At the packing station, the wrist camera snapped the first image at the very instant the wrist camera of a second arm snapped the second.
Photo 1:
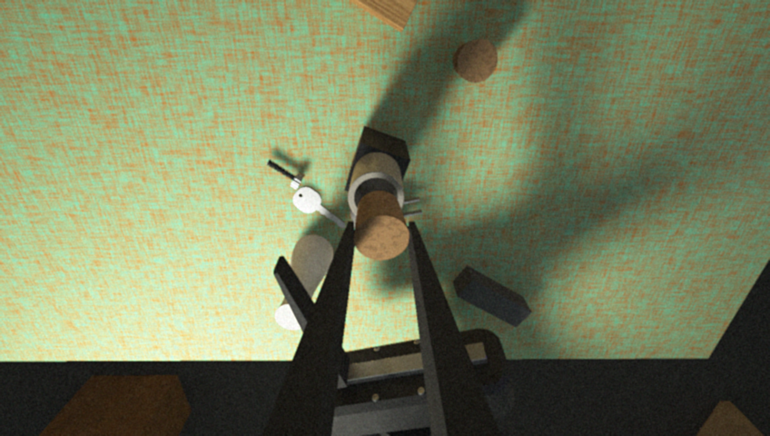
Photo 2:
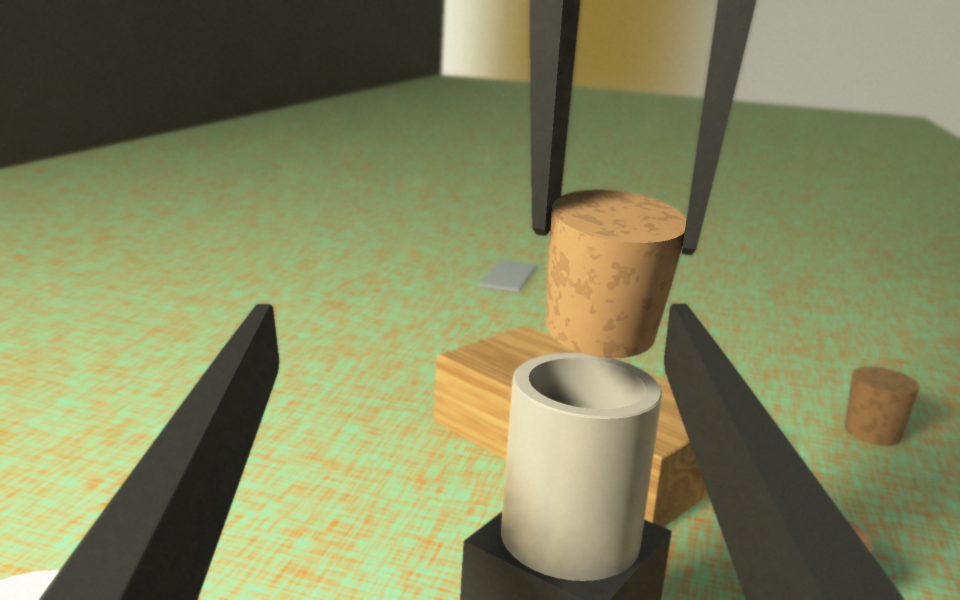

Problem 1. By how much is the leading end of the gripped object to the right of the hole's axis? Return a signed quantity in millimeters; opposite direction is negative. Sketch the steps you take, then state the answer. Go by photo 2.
Leading end at [600, 329], hole at [587, 382]
Gap along the axis ≈ 13.2 mm
Pushed straight in, it lands at [594, 384]
Its miss has a component of 7.1 px to the right
Scale that way ≈ 4.57 px/mm
Offset = 7.1 / 4.57 = 1.6 mm
Answer: +1.6
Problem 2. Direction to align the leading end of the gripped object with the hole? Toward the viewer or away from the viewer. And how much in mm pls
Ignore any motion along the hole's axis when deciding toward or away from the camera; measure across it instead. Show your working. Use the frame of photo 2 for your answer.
Photo 2: leading end at [600, 329], hole at [587, 382]
Photo 1: leading end at [378, 209], hole at [376, 198]
Let g be the gap along the axis, d the offset away from photo 2's camera, and s the offset to the right in photo 2
s ≈ 1.5 mm
In photo 2 it looks 11.6 mm out along the axis: 0.91 g + 0.42 d = 11.6
In photo 1 it looks 5.8 mm out along the axis: 0.39 g - 0.91 d - 0.14 s = 5.8
Solving: g = 13.2 mm, d = -1.0 mm
Answer: away, 1.0 mm
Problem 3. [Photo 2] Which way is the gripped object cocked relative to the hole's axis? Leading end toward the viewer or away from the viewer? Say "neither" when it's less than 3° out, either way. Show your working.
Leading end at [600, 329]
20 mm back along its center line: [614, 244]
If it were straight, that would be at [610, 239]
The difference has a component of 3.6 px toward the viewer
At about 1.28 px/mm, that's 3.6 / 1.28 = 2.8 mm
Its rear end leans asin(2.8 / 20) = 8° that way, so its leading end points away from the viewer
Answer: away
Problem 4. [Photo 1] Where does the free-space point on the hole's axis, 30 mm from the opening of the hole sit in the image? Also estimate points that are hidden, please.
[375, 222]
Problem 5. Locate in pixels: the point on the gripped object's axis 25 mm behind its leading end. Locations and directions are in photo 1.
[381, 236]
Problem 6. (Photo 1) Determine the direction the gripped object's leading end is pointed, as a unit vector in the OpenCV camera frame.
[-0.07, -0.56, 0.82]
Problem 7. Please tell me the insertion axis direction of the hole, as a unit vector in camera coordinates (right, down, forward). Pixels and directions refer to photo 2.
[-0.06, 0.94, 0.33]
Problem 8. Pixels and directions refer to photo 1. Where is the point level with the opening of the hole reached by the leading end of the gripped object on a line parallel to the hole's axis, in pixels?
[378, 199]
